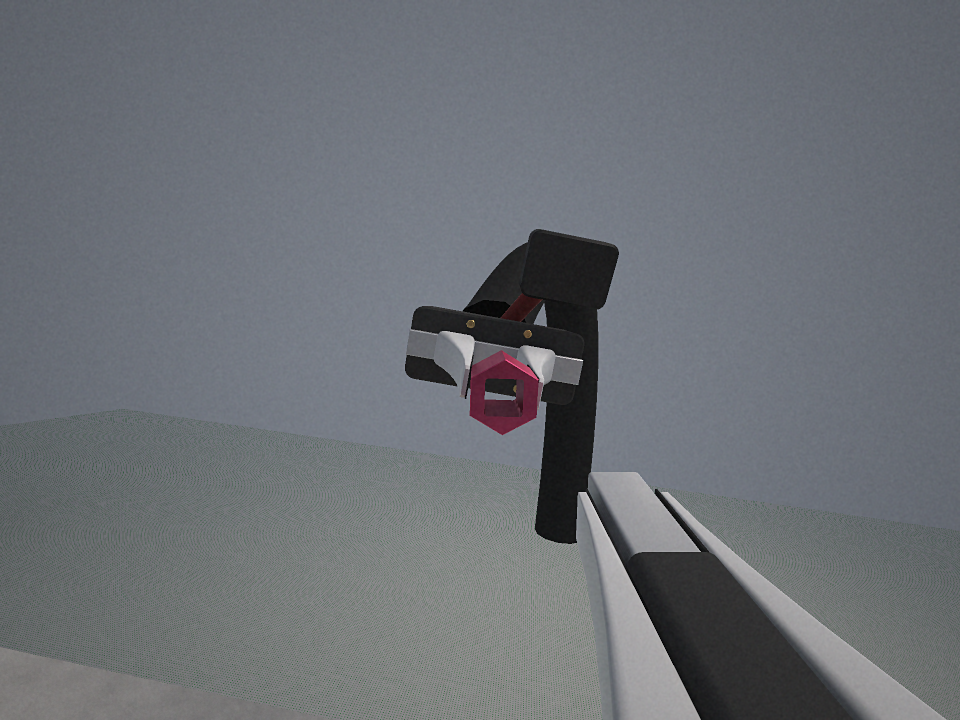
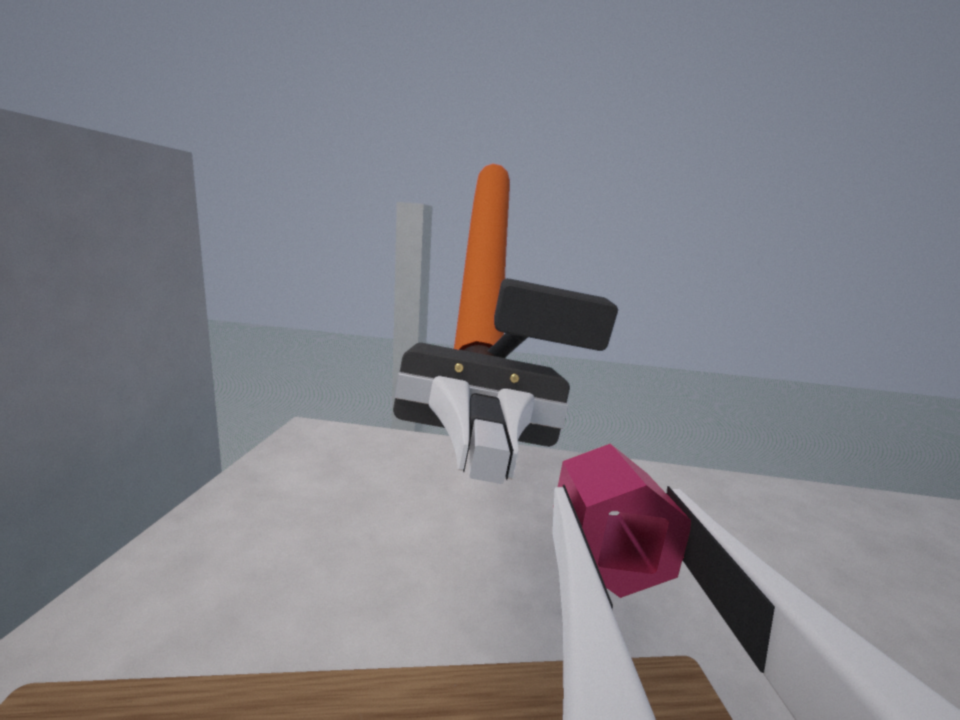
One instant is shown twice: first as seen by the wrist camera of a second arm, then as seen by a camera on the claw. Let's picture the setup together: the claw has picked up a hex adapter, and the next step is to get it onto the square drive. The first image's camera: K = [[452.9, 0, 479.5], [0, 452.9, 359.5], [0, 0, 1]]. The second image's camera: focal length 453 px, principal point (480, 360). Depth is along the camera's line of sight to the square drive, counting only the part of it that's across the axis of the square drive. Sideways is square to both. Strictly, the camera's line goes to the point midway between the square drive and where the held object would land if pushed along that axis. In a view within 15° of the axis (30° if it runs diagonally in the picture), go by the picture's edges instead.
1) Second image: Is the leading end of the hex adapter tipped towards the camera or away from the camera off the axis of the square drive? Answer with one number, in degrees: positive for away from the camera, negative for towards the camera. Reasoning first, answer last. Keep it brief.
Leading end at (599, 489)
20 mm back along its center line: (625, 530)
If it were straight, that would be at (625, 527)
The difference has a component of 3.4 px away from the camera
At about 4.19 px/mm, that's 3.4 / 4.19 = 0.8 mm
Its tail end leans asin(0.8 / 20) = 2° that way, so its leading end points towards the camera
Answer: -2

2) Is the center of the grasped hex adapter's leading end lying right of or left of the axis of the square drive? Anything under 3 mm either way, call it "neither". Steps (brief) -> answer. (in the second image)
Leading end at (599, 489), square drive at (489, 464)
Gap along the axis ≈ 42.2 mm
Pushed straight on, it lands at (566, 440)
Its miss has a component of 80.5 px right
Scale that way ≈ 2.79 px/mm
Offset = 80.5 / 2.79 = 28.9 mm
Answer: Right

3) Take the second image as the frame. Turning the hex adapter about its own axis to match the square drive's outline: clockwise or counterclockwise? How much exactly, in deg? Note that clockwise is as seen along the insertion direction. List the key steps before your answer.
Across its leading end, its midline runs from (557, 483) to (641, 495)
Matched to the square drive, that would run from (557, 482) to (641, 497)
So it's rolled about 2° counterclockwise
Answer: Clockwise, 2°
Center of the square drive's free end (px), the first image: (612, 495)
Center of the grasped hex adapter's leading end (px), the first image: (504, 397)
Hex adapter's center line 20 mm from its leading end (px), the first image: (500, 386)
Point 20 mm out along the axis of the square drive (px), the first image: (593, 463)
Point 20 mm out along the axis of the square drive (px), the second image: (492, 487)
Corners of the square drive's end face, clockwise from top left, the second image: (475, 444), (510, 451), (503, 484), (468, 478)
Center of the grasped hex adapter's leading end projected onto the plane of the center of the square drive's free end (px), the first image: (512, 443)
